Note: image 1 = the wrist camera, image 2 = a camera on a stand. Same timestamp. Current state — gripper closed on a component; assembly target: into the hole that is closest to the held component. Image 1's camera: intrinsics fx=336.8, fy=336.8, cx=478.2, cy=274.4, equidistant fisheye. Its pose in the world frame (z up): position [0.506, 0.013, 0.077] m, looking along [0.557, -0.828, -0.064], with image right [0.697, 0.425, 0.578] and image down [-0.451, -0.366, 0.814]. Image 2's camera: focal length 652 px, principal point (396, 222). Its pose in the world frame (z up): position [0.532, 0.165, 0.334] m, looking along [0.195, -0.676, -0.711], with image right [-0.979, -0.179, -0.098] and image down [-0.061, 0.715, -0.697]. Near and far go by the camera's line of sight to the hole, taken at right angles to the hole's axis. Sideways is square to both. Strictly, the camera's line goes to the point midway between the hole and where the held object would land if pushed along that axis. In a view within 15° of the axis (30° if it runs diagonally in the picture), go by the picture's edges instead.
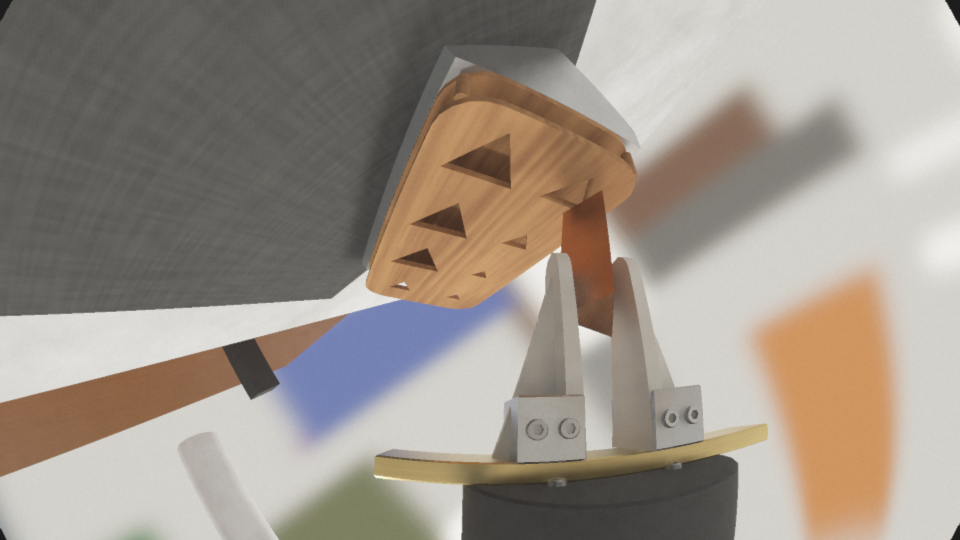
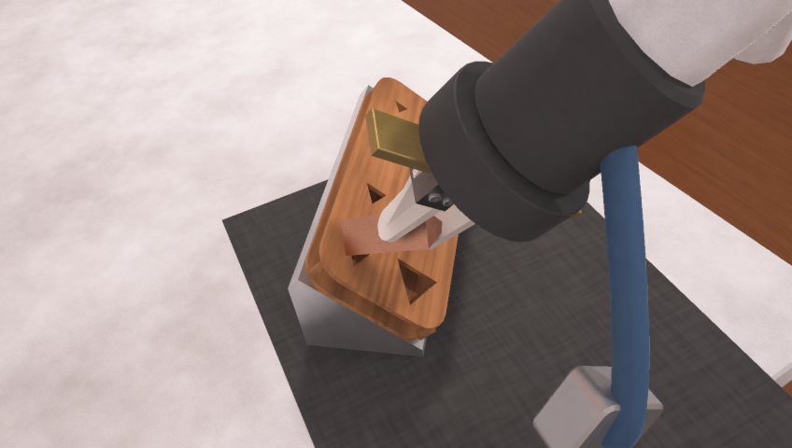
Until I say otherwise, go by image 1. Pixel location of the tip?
(589, 211)
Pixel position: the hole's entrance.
(572, 196)
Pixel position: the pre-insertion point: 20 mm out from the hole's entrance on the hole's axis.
(577, 237)
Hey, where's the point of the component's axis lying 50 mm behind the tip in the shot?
(593, 295)
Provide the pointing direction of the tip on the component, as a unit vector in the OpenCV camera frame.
[0.23, -0.67, 0.71]
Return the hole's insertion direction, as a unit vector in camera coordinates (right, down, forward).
[0.03, -0.91, 0.42]
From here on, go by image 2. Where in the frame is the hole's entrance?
(359, 247)
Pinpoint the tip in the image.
(350, 236)
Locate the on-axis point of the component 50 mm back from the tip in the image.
(420, 228)
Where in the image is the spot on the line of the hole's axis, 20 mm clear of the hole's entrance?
(379, 231)
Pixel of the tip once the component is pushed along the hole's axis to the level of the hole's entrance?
(346, 240)
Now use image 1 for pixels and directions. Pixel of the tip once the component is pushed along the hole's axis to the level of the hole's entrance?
(588, 202)
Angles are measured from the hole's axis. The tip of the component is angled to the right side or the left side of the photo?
It is angled to the right side.
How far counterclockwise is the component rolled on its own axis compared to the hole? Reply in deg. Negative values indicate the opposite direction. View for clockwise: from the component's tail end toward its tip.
13
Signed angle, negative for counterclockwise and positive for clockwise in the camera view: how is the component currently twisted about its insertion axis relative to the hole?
-13°
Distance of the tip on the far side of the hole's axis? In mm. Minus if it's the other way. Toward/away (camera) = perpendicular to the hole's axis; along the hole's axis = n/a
6.2
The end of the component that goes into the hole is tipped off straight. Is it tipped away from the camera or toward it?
away
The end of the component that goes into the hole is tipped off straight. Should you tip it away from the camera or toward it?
toward
